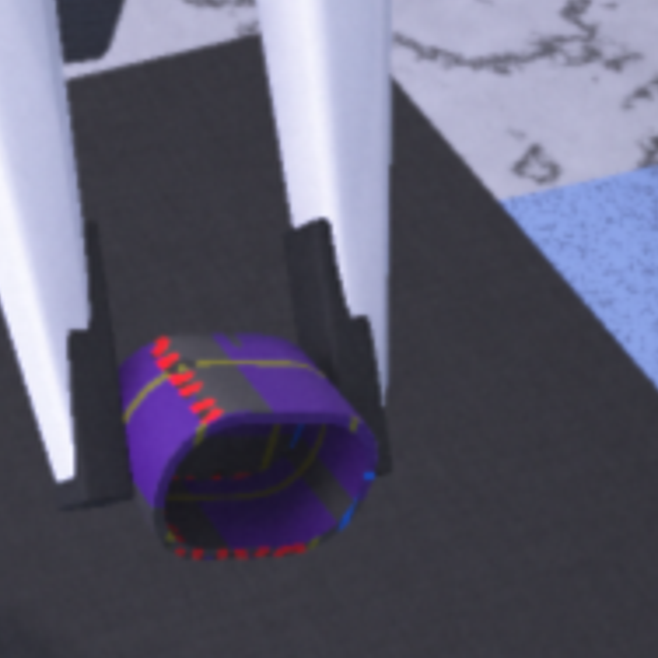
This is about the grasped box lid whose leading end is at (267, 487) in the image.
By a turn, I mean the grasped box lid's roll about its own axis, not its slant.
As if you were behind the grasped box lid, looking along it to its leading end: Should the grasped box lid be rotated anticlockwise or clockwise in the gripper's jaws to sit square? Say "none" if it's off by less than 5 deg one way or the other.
none
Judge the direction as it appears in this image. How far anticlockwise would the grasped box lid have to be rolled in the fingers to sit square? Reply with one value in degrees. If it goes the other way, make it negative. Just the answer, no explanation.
+2
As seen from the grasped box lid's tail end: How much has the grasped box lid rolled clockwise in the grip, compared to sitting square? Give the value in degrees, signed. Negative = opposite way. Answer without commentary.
-2
